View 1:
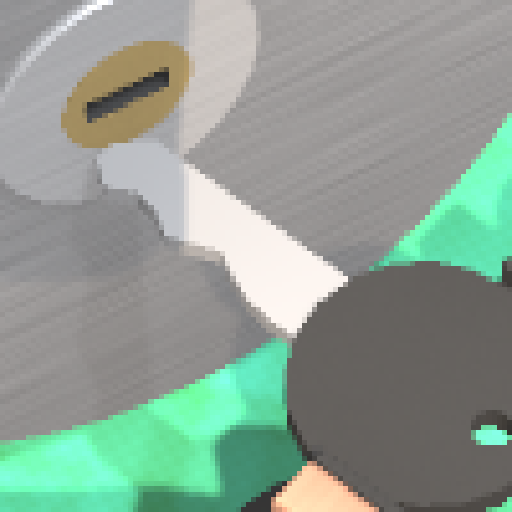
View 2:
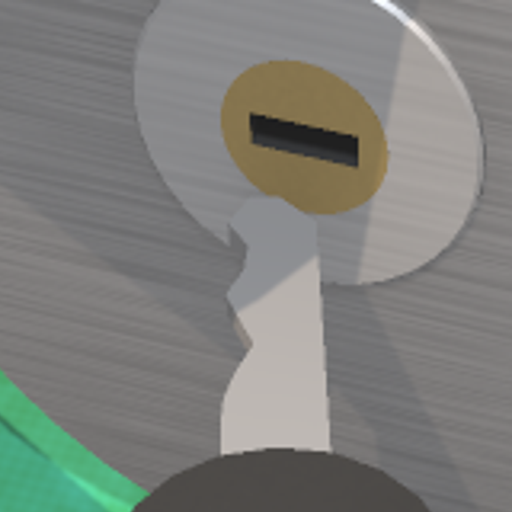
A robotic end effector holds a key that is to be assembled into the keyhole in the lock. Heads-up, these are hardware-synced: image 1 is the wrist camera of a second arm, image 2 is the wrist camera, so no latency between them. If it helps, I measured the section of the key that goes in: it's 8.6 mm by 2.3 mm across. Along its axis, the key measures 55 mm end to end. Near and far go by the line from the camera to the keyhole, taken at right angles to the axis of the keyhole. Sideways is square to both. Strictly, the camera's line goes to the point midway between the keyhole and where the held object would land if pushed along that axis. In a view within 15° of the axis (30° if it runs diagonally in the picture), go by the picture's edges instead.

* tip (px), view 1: [105, 157]
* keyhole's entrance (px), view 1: [127, 95]
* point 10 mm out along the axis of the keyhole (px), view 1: [176, 164]
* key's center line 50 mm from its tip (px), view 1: [495, 439]
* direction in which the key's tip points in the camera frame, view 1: [-0.76, -0.55, 0.34]
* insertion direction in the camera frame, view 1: [-0.50, -0.71, 0.49]
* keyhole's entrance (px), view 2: [304, 140]
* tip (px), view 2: [265, 207]
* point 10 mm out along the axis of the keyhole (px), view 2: [267, 218]
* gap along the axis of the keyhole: 0.6 mm
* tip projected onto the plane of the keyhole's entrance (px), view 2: [267, 203]
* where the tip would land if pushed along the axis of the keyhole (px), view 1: [102, 153]
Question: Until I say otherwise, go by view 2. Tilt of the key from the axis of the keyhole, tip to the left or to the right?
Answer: left
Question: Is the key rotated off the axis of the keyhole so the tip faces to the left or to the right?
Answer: left
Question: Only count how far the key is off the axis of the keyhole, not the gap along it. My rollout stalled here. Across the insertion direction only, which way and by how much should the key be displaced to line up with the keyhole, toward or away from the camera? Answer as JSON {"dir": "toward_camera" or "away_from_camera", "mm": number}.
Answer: {"dir": "toward_camera", "mm": 8.0}
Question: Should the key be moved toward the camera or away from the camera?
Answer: toward the camera
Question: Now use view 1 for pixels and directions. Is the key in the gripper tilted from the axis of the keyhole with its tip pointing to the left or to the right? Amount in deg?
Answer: left, 18 degrees
